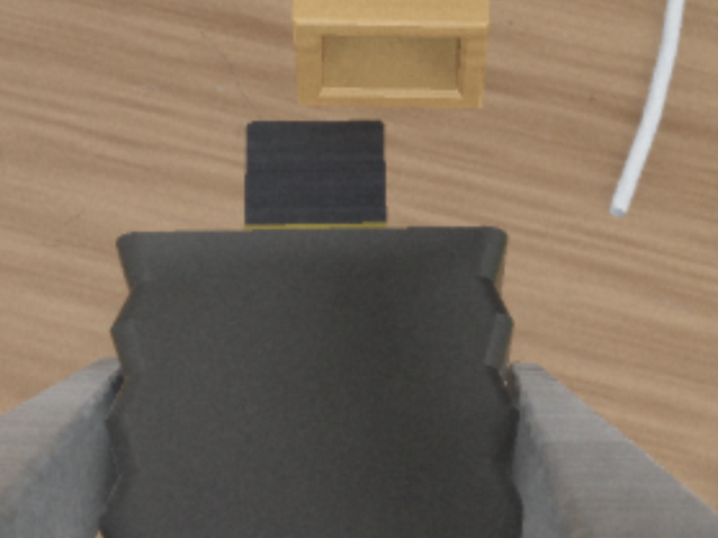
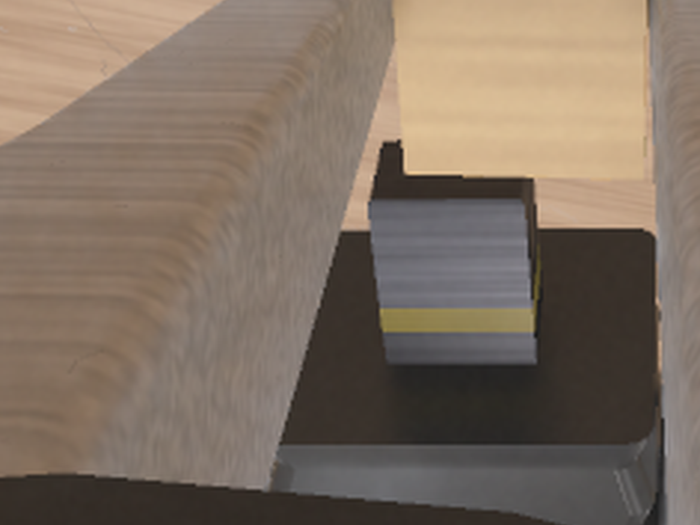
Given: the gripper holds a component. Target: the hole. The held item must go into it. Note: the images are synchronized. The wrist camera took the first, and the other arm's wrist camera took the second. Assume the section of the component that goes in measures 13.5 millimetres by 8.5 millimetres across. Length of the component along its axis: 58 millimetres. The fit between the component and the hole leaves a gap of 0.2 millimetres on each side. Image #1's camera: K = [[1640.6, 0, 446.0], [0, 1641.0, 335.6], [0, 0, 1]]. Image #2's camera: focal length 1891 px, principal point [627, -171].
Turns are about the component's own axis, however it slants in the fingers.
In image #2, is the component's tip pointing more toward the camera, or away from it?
toward
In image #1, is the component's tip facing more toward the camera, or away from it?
away
